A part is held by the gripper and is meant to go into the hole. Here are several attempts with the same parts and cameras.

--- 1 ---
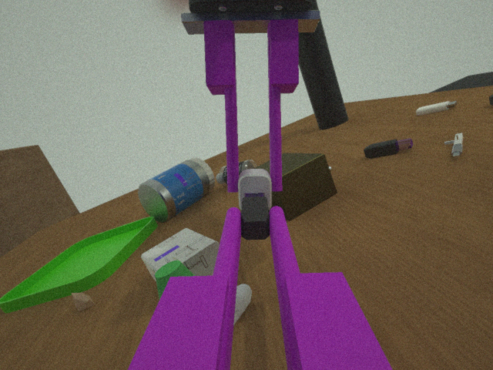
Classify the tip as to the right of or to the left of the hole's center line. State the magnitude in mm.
0 mm

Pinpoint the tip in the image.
(254, 199)

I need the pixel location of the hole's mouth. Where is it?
(254, 198)

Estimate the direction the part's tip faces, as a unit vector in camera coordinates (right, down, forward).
[-0.02, -0.29, 0.96]

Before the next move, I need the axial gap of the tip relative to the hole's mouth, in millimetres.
1

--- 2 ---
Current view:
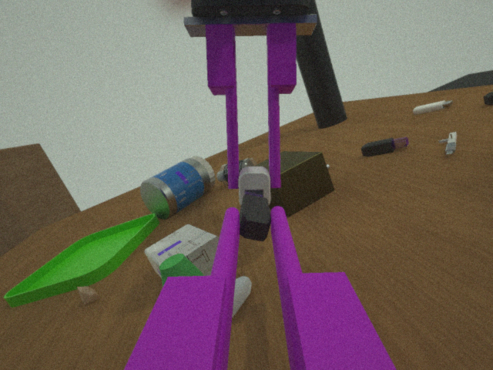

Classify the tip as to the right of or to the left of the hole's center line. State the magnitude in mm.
1 mm left

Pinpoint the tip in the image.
(252, 197)

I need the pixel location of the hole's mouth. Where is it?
(254, 195)

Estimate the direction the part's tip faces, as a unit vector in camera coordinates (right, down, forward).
[-0.04, -0.31, 0.95]

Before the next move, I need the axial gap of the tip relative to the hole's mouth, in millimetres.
10

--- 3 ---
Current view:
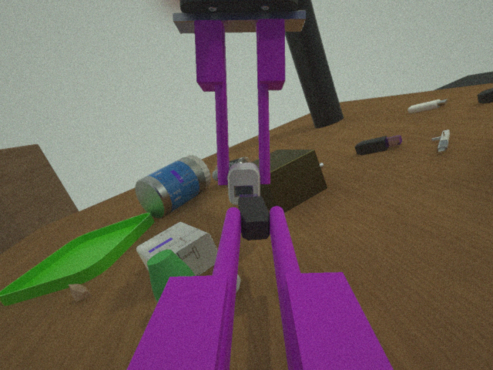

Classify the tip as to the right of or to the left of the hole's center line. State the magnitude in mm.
3 mm right

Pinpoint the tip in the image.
(248, 198)

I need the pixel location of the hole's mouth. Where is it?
(243, 191)

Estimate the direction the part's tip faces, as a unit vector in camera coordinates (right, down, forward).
[-0.12, -0.29, 0.95]

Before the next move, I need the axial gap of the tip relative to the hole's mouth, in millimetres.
10

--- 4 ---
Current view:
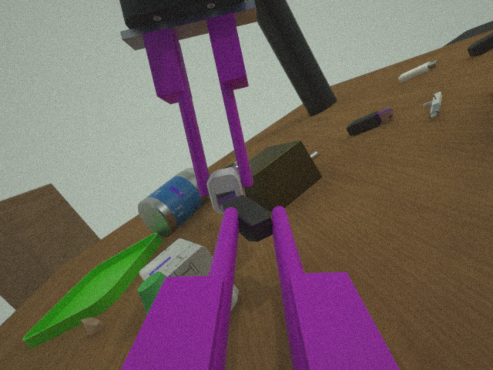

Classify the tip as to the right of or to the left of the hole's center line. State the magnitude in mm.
0 mm

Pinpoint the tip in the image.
(225, 200)

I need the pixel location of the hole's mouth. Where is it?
(226, 198)

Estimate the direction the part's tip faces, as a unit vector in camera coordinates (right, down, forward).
[-0.48, -0.26, 0.84]

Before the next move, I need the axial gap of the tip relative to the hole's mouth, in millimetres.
6

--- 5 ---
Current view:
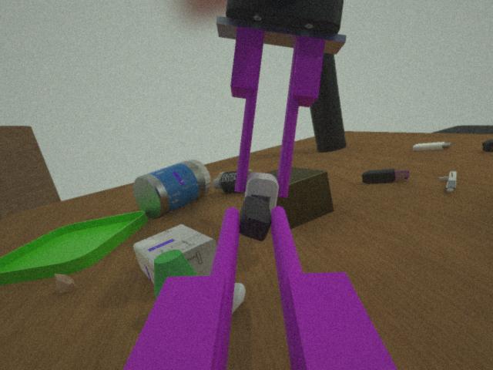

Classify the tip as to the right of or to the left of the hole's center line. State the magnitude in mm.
4 mm left

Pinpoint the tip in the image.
(253, 202)

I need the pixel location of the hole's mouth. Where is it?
(260, 201)

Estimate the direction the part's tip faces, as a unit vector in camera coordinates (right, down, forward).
[-0.03, -0.24, 0.97]

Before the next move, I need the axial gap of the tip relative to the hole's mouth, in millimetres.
5

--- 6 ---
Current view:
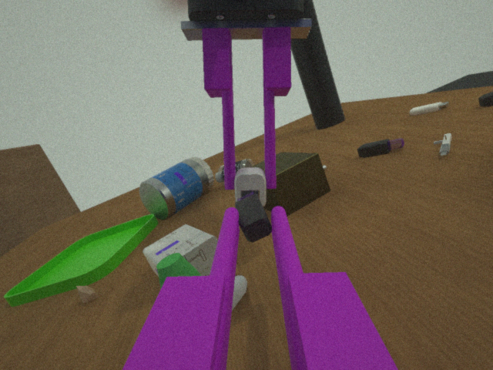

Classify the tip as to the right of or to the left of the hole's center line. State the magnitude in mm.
2 mm left

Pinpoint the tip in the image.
(247, 199)

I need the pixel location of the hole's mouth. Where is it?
(250, 195)

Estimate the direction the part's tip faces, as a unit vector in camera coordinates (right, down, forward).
[-0.14, -0.28, 0.95]

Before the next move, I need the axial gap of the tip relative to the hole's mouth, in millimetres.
13
